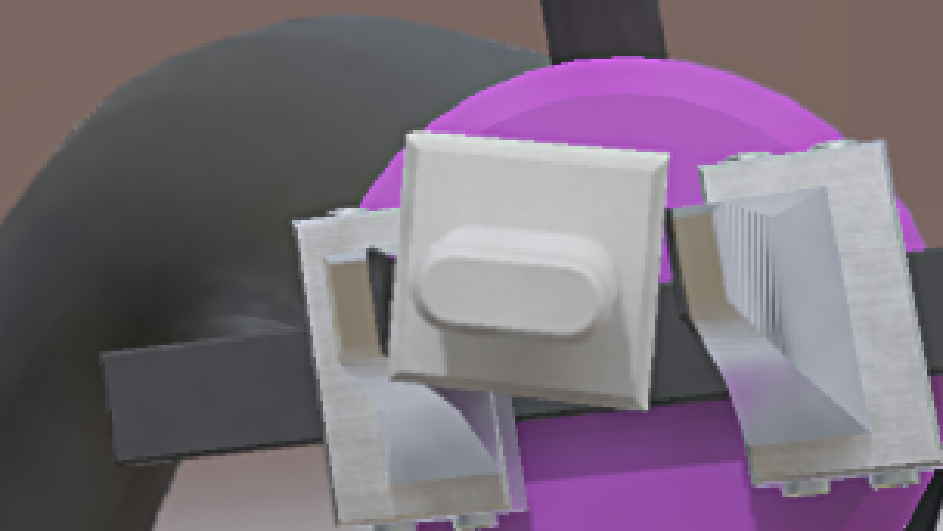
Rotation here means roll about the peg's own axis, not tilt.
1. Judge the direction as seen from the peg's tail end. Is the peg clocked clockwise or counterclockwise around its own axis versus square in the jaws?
counterclockwise
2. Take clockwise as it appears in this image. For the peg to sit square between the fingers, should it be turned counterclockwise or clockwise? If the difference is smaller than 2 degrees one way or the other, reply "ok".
counterclockwise
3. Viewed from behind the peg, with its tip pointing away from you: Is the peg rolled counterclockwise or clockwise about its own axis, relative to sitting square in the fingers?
counterclockwise
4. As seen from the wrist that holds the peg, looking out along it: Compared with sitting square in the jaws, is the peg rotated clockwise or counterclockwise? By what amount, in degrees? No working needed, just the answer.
14 degrees counterclockwise
